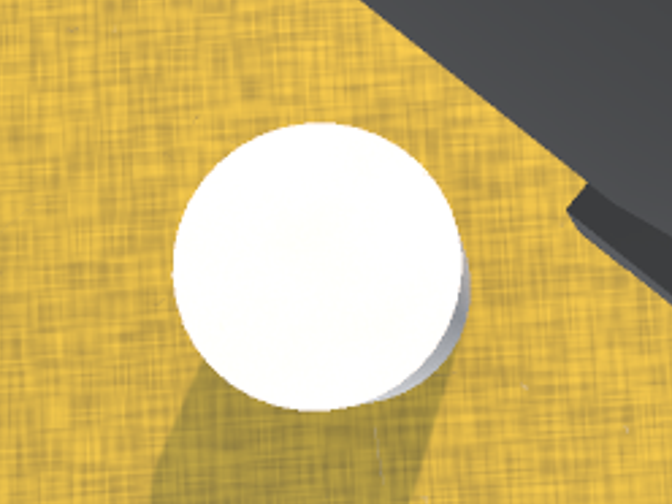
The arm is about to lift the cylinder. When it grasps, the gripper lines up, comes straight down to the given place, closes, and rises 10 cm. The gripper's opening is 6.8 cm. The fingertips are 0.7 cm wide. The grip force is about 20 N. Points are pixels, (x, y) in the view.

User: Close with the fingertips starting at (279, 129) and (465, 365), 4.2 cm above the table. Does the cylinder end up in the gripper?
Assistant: Yes.
